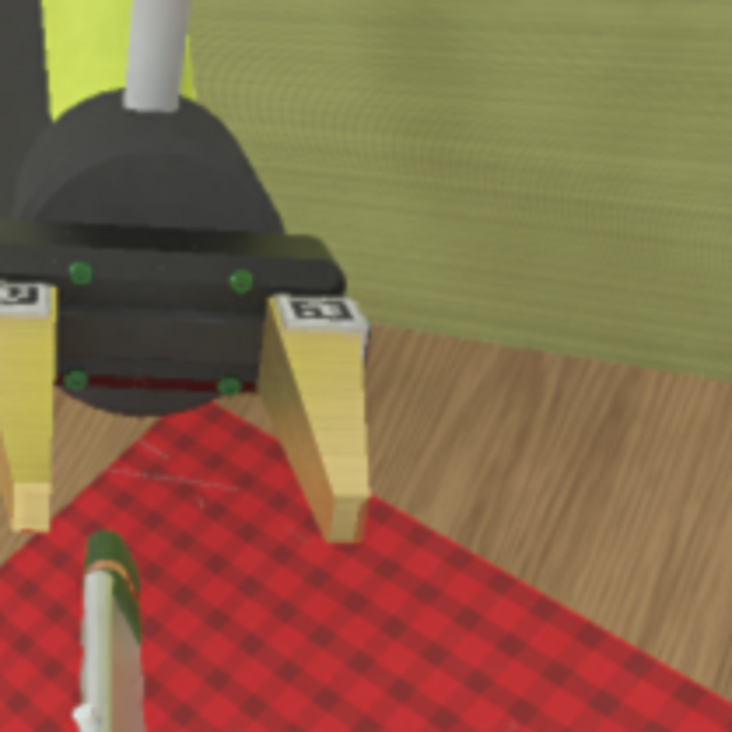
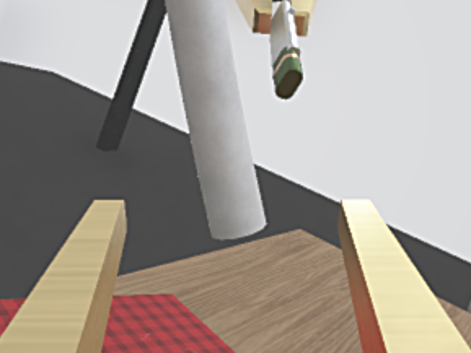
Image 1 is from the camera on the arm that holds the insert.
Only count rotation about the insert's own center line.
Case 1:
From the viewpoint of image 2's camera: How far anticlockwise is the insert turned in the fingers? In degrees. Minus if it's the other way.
-23.5
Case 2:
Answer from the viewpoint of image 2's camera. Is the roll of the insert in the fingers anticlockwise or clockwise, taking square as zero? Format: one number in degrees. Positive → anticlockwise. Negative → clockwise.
-23.5
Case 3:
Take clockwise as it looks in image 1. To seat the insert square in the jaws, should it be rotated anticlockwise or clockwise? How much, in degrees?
clockwise, 23.5 degrees
